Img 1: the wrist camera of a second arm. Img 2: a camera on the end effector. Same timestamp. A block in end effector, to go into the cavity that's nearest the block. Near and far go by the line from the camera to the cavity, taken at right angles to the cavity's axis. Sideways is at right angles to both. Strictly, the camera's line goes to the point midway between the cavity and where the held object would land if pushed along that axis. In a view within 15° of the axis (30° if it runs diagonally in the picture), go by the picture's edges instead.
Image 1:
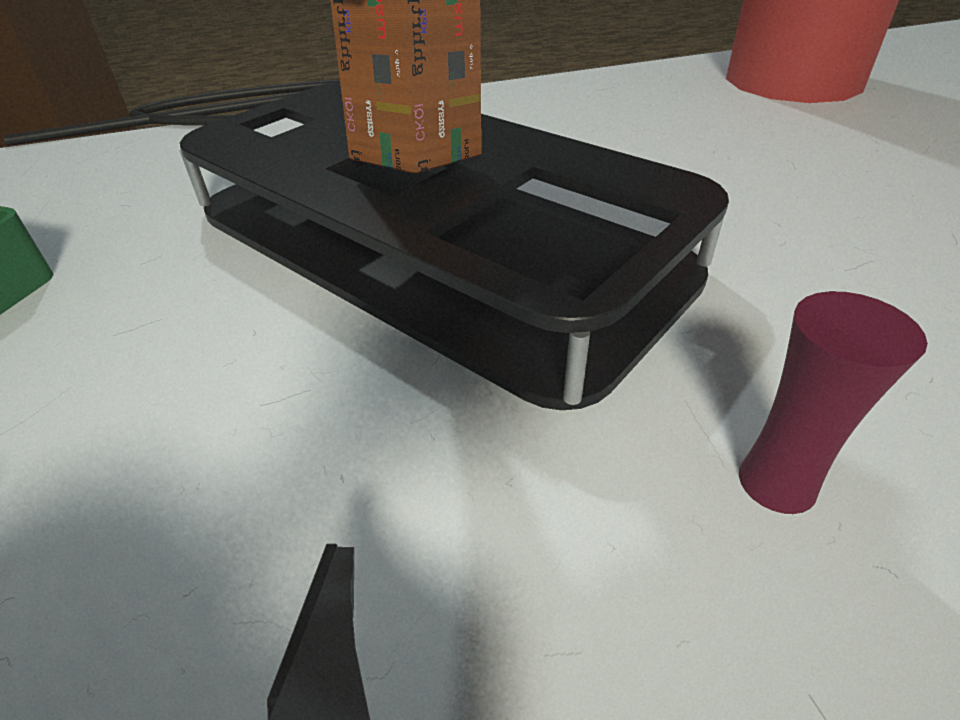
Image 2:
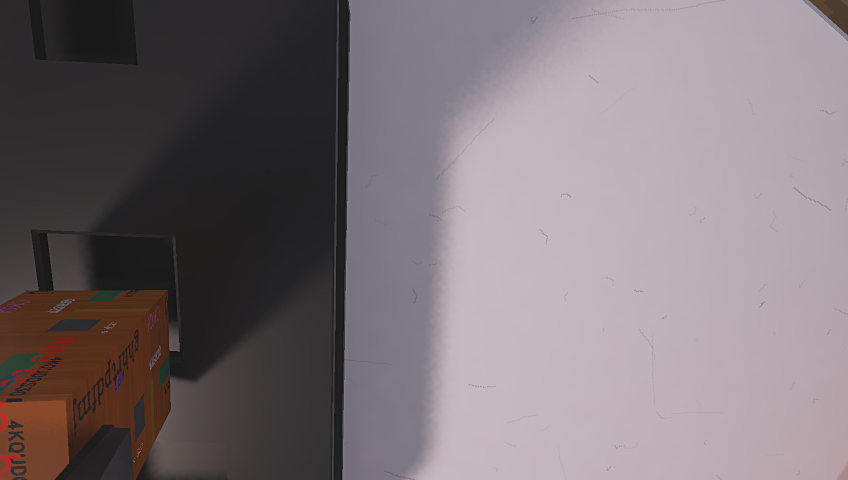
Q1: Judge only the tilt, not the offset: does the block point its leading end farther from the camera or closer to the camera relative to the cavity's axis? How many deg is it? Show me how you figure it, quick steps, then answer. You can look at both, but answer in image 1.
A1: If it were straight, the block would be seen about 67° from end-on
It's seen about 77° from end-on
Its back end leans 77 - 67 = 10° farther from the camera, so its leading end points closer to the camera
Answer: closer, 10°
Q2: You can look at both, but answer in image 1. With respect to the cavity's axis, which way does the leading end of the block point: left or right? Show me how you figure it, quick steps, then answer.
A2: Leading end at [416, 157]
30 mm back along its center line: [409, 58]
If it were straight, that would be at [406, 62]
The difference has a component of 4.0 px right
At about 3.26 px/mm, that's 4.0 / 3.26 = 1.2 mm
Its back end leans asin(1.2 / 30) = 2° that way, so its leading end points left
Answer: left
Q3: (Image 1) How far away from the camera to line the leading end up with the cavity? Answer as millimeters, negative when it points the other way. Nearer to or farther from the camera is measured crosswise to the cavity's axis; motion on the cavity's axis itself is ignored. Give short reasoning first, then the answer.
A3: Image 1: leading end at [416, 157], cavity at [393, 164]
Image 2: leading end at [102, 351], cavity at [109, 298]
Let g be the gap along the axis, d the offset away from image 1's camera, and s the offset to the right in image 1
s ≈ 7.8 mm
In image 1 it looks 1.4 mm out along the axis: 0.91 g + 0.4 d - 0.01 s = 1.4
In image 2 it looks 9.4 mm out along the axis: 0.55 g - 0.83 d - 0.13 s = 9.4
Solving: g = 5.5 mm, d = -8.9 mm
Answer: 8.9
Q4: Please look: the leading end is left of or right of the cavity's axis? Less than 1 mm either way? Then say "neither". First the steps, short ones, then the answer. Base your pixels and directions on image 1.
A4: Leading end at [416, 157], cavity at [393, 164]
Gap along the axis ≈ 5.5 mm
Pushed straight in, it lands at [417, 173]
Its miss has a component of 22.4 px right
Scale that way ≈ 2.88 px/mm
Offset = 22.4 / 2.88 = 7.8 mm
Answer: right
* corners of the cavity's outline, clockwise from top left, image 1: [329, 168], [394, 138], [458, 160], [393, 194]
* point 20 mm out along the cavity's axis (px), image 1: [386, 106]
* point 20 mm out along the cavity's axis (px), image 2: [65, 332]
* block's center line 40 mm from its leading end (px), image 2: [29, 427]
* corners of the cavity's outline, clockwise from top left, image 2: [35, 234], [170, 239], [178, 359], [51, 354]
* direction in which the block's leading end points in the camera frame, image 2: [-0.19, -0.17, 0.97]
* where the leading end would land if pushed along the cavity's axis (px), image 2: [113, 341]
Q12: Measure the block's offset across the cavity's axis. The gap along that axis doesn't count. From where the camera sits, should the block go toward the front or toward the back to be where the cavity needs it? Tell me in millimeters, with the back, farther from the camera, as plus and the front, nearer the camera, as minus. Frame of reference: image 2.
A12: -8.0 mm
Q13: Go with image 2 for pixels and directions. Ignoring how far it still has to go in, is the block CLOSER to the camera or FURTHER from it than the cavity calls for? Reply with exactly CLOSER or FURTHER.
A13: FURTHER
